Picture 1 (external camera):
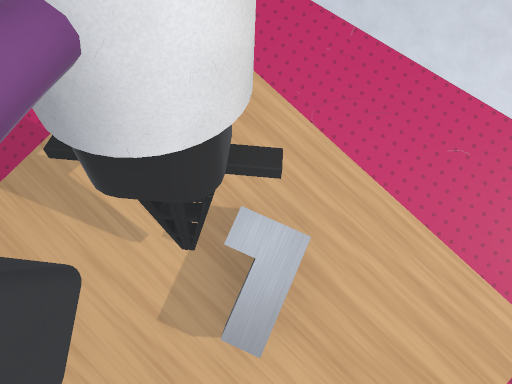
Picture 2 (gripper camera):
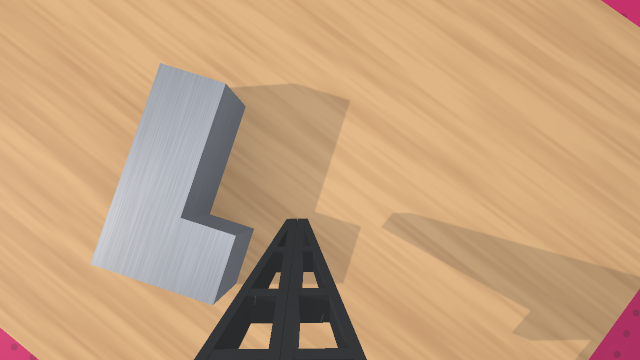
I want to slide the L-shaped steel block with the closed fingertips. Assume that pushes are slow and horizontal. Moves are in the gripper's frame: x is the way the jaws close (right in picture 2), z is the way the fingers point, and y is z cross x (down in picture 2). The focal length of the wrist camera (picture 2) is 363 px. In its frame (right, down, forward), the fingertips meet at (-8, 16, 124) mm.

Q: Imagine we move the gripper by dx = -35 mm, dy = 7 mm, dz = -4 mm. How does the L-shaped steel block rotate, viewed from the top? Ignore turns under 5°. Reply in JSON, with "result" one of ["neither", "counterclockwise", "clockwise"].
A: {"result": "clockwise"}
